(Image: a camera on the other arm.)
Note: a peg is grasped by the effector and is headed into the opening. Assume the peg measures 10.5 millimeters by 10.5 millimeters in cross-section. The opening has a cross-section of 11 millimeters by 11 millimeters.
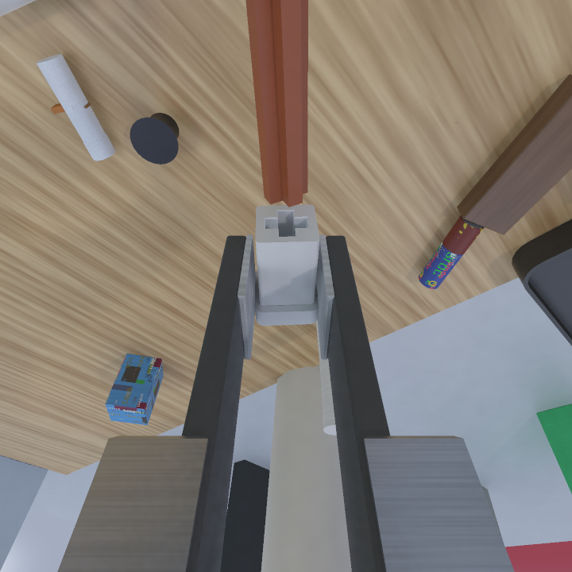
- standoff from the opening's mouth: 6 mm
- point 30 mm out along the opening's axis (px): (287, 100)
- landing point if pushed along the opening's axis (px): (285, 213)

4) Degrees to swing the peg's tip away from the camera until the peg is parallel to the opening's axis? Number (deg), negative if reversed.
0

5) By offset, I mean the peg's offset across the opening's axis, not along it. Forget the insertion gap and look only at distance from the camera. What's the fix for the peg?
Move it toward the camera.

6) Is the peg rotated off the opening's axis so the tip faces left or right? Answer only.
right

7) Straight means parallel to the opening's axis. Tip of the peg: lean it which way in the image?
Left
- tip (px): (286, 194)
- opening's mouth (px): (286, 222)
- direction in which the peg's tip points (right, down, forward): [0.04, 0.69, 0.72]

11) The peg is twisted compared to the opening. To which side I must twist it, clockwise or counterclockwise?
Clockwise
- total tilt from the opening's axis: 3°
